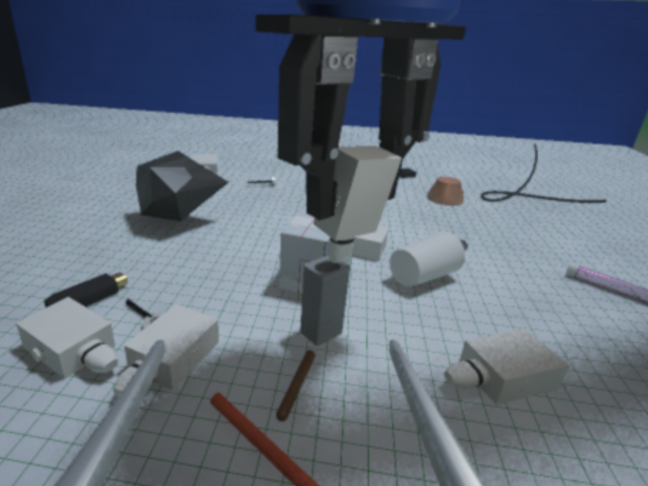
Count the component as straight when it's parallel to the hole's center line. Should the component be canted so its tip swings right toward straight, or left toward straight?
Right
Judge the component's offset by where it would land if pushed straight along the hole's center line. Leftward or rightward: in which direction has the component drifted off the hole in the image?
Rightward
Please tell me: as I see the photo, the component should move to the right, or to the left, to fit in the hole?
To the left
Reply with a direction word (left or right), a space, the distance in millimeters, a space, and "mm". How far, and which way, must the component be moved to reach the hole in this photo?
left 4.1 mm
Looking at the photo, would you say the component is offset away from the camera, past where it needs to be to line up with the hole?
No
